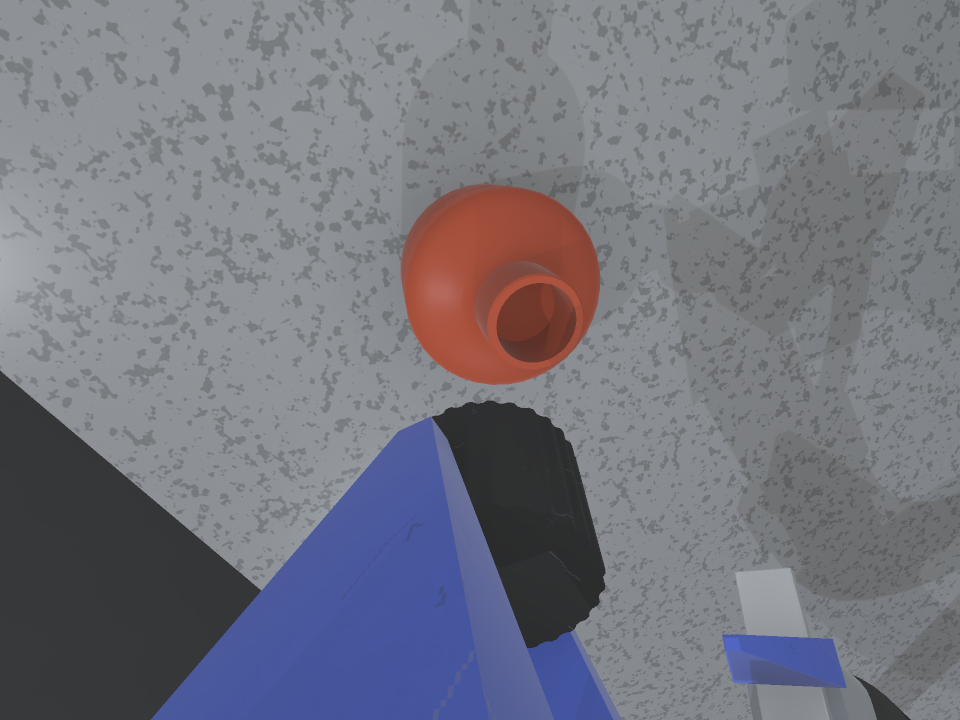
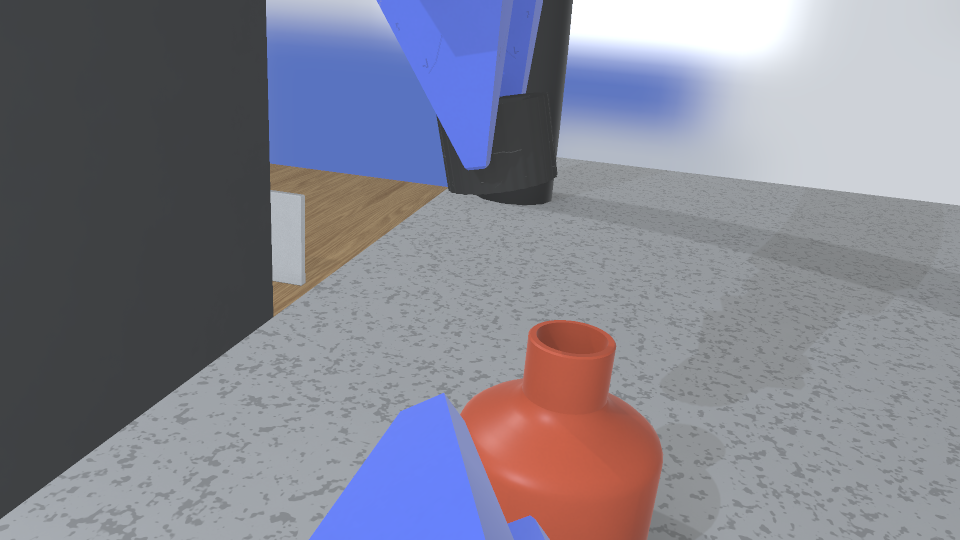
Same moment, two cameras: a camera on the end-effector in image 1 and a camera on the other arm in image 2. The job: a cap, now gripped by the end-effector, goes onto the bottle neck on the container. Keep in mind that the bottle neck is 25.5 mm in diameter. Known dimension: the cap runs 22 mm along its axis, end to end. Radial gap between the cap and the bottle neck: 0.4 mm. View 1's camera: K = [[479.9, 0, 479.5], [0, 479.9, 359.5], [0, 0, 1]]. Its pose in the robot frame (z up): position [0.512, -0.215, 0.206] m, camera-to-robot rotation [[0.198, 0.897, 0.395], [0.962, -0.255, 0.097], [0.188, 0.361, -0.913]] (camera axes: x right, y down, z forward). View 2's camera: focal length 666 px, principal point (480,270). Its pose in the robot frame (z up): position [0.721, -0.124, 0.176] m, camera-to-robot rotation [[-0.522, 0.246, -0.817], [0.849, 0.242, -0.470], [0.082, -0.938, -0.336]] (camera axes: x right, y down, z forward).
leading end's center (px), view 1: (488,473)
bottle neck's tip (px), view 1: (536,324)
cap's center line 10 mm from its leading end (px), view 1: (489,518)
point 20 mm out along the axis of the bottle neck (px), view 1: (564,351)
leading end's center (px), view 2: (502,181)
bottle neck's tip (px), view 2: (572,337)
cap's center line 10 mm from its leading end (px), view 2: (497,145)
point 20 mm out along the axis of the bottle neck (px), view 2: (581,272)
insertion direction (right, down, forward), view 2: [-0.08, 0.94, 0.34]
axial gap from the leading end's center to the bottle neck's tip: 43 mm
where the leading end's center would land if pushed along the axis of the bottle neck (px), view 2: (489,323)
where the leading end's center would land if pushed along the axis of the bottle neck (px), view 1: (454,376)

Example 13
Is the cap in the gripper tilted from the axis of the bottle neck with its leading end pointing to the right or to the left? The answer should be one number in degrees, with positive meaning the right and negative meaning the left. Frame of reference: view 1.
11

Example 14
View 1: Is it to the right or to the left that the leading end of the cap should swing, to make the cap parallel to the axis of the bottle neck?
left

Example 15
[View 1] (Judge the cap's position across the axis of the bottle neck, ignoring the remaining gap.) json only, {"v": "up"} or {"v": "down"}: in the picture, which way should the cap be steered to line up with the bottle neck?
{"v": "up"}

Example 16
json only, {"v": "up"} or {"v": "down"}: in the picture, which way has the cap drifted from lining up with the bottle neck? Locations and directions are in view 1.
{"v": "down"}

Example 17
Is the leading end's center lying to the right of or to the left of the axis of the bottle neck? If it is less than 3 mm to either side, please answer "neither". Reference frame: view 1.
left

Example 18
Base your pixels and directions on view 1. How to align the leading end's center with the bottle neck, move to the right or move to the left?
right

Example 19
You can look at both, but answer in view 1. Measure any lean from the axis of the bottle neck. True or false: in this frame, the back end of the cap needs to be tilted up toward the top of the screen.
True

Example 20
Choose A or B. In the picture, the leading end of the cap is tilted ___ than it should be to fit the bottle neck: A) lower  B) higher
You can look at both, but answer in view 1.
B

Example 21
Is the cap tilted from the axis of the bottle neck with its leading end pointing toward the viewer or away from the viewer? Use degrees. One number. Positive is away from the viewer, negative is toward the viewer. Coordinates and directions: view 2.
0
